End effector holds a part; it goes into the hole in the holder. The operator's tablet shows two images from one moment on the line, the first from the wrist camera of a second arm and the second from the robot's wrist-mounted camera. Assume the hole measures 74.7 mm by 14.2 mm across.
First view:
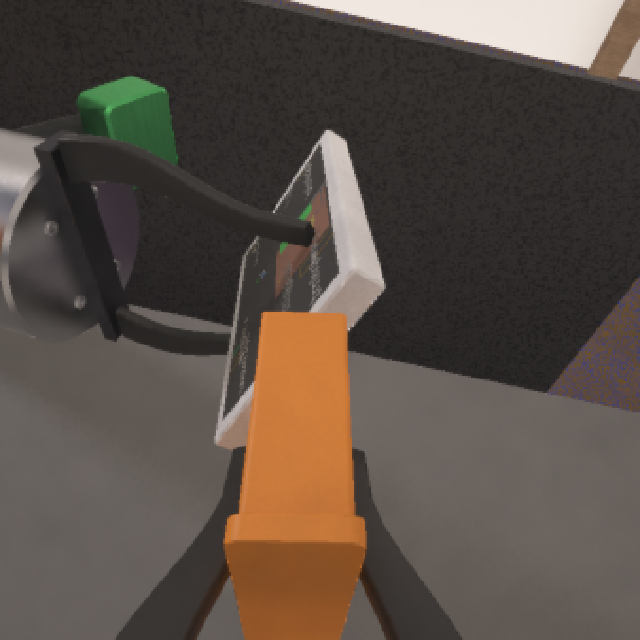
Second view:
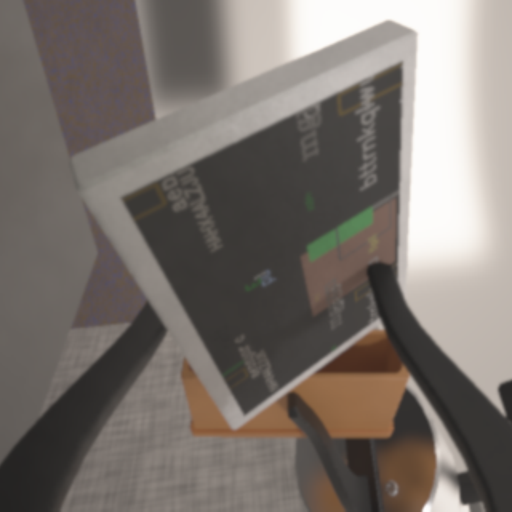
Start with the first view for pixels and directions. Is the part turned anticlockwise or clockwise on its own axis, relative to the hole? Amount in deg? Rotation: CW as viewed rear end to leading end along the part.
anticlockwise, 31°

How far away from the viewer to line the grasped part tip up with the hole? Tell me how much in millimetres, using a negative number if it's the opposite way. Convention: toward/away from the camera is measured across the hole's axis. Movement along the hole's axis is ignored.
7.8

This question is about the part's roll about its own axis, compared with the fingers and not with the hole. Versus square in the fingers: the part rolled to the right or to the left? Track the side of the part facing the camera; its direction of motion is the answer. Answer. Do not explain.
right

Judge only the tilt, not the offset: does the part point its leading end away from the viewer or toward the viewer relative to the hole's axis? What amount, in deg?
toward, 10°

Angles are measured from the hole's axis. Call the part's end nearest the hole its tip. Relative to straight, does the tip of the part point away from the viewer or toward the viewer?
toward

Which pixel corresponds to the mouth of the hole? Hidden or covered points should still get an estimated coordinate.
[300, 415]

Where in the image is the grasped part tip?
[290, 374]

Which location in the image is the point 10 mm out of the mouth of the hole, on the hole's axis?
[301, 383]

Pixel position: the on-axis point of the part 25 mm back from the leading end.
[291, 317]

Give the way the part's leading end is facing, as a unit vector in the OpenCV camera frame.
[0.05, 0.57, -0.82]

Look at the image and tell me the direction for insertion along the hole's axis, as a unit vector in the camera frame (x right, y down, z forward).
[0.00, 0.70, -0.71]

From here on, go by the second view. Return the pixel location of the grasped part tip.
[319, 350]

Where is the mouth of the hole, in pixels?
[295, 352]

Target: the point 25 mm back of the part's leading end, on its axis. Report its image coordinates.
[311, 313]

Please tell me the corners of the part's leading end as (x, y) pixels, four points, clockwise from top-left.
[223, 403], [388, 286], [404, 304], [234, 428]

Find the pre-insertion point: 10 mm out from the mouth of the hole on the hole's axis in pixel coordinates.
[296, 337]

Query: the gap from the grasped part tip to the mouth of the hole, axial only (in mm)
7.0 mm

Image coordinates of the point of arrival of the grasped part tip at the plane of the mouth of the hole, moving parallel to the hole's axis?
[317, 360]

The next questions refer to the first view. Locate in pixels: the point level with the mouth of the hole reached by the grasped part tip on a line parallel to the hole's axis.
[289, 397]

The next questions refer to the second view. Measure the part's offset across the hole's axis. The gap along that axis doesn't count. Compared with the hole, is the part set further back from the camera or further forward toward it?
Further forward

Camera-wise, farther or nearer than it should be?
Nearer

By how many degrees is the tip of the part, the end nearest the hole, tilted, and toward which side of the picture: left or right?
9° to the right

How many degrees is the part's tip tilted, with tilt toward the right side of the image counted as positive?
9°
